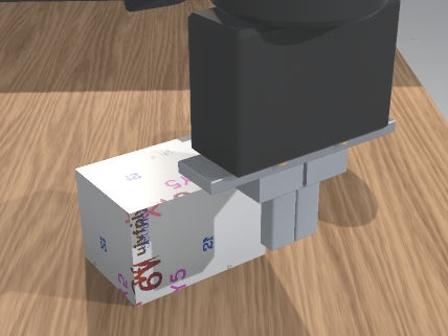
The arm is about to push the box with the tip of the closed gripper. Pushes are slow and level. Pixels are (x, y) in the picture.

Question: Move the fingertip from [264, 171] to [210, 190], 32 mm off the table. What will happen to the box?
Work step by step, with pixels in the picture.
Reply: In the picture, it goes mostly left.
The center of mass is at [173, 212]. Projected to the push's height, it's at [172, 202].
The push's line passes through the center of mass.
Pushing left, through the center of mass, slides it with almost no turn.
Answer: It slides along with almost no turn.
